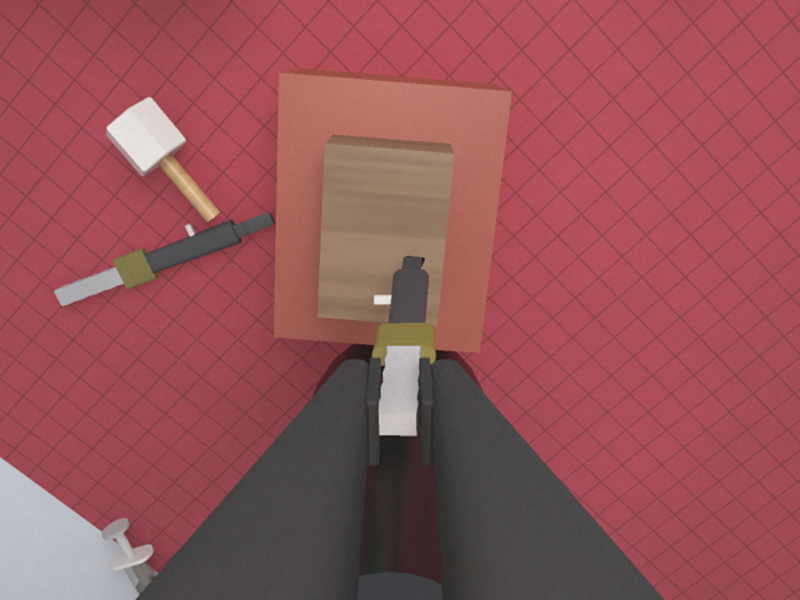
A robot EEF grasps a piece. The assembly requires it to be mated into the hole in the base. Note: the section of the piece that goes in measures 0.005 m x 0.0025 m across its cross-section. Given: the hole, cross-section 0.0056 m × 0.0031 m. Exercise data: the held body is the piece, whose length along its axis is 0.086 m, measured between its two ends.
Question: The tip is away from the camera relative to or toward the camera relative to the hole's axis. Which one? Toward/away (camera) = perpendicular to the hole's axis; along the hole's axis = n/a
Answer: Toward
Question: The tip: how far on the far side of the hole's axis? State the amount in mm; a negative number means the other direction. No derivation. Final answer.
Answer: -1
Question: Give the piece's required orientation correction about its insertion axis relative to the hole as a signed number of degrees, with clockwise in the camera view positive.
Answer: 5.7°
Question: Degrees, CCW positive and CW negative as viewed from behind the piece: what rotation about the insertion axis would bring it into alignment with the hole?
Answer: -5.7°
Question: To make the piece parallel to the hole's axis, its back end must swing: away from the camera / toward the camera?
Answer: Toward
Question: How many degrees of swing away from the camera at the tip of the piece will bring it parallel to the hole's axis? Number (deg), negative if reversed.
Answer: +1.7
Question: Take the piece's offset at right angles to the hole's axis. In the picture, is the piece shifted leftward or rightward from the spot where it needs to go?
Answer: It's shifted leftward.
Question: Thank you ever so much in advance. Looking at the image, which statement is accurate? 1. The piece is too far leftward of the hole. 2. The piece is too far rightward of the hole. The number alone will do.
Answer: 1
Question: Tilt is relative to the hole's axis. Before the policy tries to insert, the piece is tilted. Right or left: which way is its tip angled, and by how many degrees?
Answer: Right, 1.8 degrees
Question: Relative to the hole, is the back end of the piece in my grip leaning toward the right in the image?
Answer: No
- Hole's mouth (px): (414, 261)
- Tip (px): (412, 261)
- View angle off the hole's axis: 16.4°
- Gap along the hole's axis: 2 mm
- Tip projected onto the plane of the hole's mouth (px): (412, 258)
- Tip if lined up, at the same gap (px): (414, 264)
